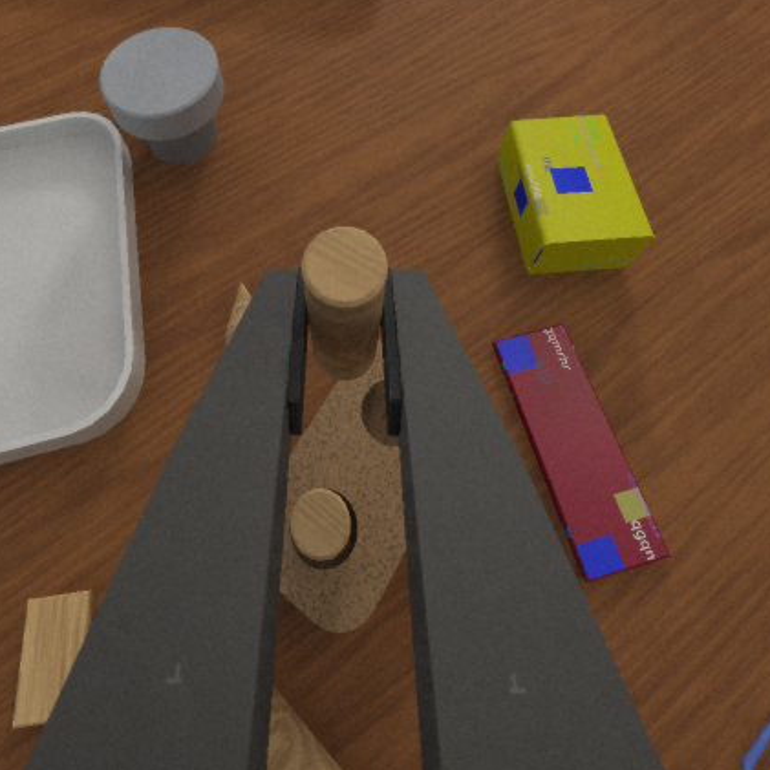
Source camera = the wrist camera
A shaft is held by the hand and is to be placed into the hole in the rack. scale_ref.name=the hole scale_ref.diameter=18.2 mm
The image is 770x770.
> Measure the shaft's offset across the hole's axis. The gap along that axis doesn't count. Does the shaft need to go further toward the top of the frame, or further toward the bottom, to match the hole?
Further toward the bottom
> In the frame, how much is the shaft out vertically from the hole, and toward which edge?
3.3 mm, toward the top edge
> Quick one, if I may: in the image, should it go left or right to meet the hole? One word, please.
right
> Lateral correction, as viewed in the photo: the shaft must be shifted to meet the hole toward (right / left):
Right
